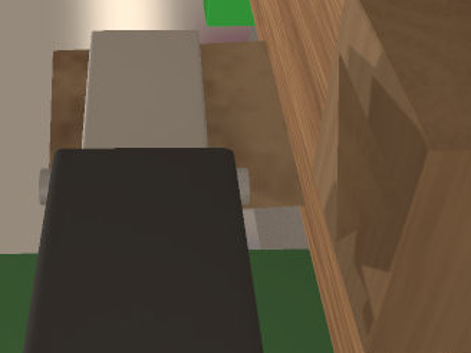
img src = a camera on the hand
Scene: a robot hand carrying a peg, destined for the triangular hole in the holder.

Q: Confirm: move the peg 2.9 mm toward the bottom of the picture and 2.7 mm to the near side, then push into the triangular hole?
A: Not yet. Turn the peg 11° counterclockwise, as seen from its back end. Then make that move, and push it straight in.
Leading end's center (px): (275, 148)
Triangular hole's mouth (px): (355, 163)
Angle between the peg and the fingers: 86°
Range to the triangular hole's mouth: 13.4 cm
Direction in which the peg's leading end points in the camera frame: [1.00, -0.05, 0.02]
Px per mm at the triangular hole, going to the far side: 1.7
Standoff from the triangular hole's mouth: 13.6 mm
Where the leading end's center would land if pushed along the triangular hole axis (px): (349, 147)
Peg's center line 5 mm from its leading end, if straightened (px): (248, 149)
